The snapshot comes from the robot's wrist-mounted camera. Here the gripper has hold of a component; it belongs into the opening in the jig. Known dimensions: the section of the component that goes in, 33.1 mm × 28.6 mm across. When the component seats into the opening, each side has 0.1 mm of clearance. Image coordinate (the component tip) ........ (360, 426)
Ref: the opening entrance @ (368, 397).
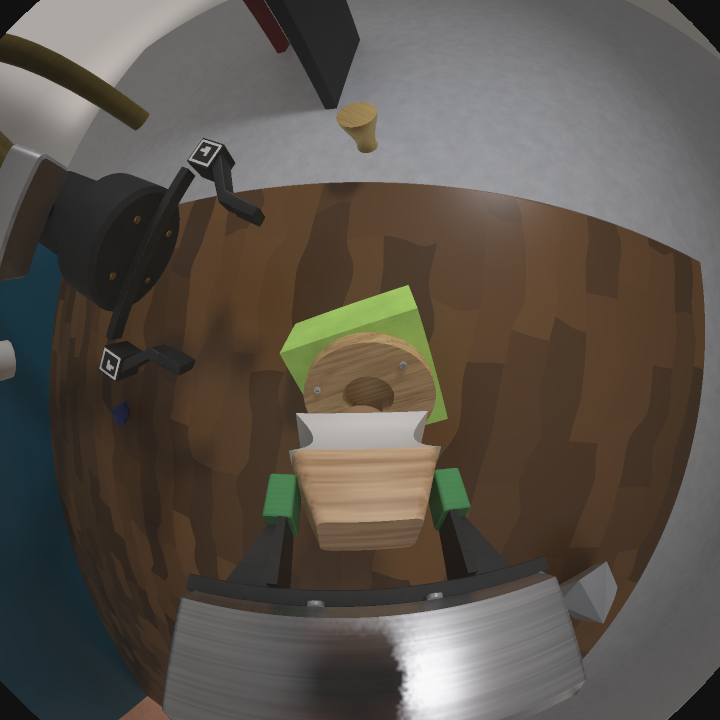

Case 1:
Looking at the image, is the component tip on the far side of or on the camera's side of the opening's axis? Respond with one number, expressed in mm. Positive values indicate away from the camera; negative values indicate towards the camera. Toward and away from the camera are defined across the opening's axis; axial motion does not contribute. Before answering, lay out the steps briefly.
Leading end at (360, 426), opening at (368, 397)
Gap along the axis ≈ 24.0 mm
Pushed straight in, it lands at (361, 396)
Its miss has a component of 0.8 px towards the camera
Scale that way ≈ 1.4 px/mm
Offset = 0.8 / 1.4 = 0.6 mm
Answer: -0.6
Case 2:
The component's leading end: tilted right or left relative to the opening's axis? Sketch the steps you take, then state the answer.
Leading end at (360, 426)
50 mm back along its center line: (367, 513)
If it were straight, that would be at (355, 516)
The difference has a component of 12.1 px right
At about 2.67 px/mm, that's 12.1 / 2.67 = 4.5 mm
Its rear end leans asin(4.5 / 50) = 5° that way, so its leading end points left
Answer: Left
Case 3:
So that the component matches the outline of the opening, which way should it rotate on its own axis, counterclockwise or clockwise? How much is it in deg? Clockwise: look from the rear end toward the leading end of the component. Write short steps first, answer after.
Across its leading end, its midline runs from (333, 427) to (387, 426)
Matched to the opening, that would run from (335, 434) to (386, 418)
So it's rolled about 22° clockwise
Answer: 22° counterclockwise
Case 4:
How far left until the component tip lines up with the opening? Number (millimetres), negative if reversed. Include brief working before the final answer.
Leading end at (360, 426), opening at (368, 397)
Gap along the axis ≈ 24.0 mm
Pushed straight in, it lands at (361, 396)
Its miss has a component of 6.4 px left
Scale that way ≈ 1.79 px/mm
Offset = 6.4 / 1.79 = 3.6 mm
Answer: -3.6
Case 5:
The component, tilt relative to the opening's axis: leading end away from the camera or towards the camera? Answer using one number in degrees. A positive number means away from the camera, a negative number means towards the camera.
+2
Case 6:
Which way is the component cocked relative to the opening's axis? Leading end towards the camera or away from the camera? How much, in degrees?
2° away
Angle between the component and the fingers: 3°
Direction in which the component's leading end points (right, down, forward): [-0.04, -0.49, 0.87]
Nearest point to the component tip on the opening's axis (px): (367, 427)
